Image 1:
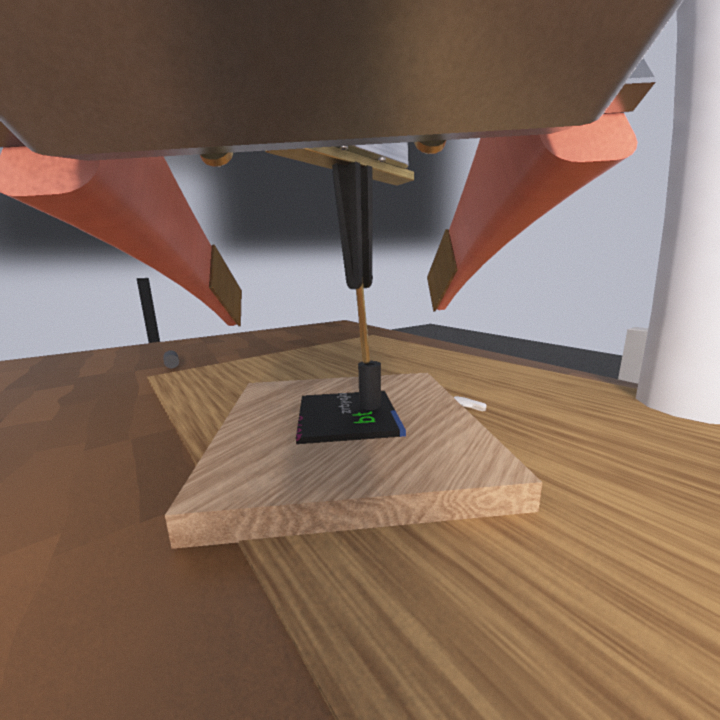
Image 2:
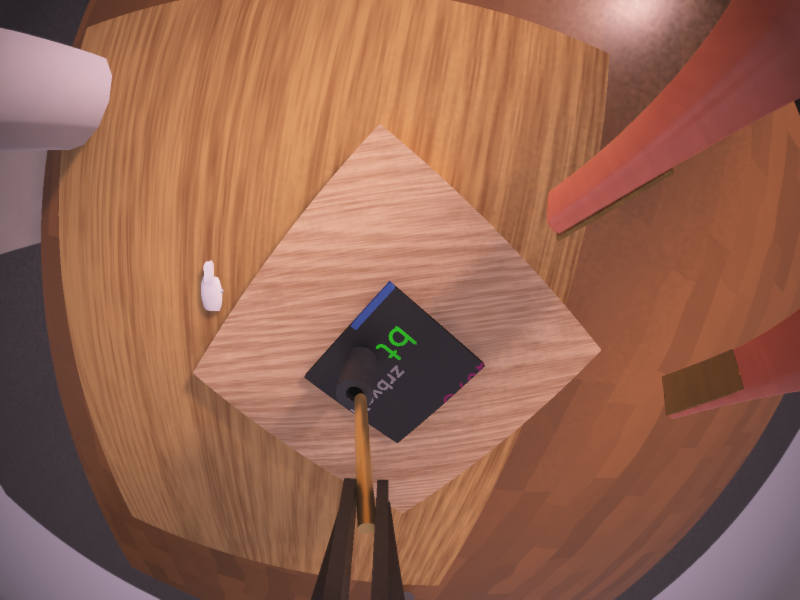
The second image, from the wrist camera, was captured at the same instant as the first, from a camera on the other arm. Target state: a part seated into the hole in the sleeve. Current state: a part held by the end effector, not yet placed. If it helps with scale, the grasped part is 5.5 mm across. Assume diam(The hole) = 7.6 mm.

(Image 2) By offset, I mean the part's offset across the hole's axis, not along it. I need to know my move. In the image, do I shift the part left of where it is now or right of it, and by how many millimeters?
Left of it, 2.8 mm
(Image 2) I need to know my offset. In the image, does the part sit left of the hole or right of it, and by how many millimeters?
Right of it, 2.8 mm
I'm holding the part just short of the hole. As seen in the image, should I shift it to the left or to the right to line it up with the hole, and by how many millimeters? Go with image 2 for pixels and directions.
To the left, 2.8 mm
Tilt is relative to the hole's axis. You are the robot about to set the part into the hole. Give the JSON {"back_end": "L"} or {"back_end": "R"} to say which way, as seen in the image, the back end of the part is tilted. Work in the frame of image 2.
{"back_end": "R"}
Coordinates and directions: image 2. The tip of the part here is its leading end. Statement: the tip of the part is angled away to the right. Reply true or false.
false
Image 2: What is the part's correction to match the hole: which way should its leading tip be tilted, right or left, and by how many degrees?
Right, 6 degrees
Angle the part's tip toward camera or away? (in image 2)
toward
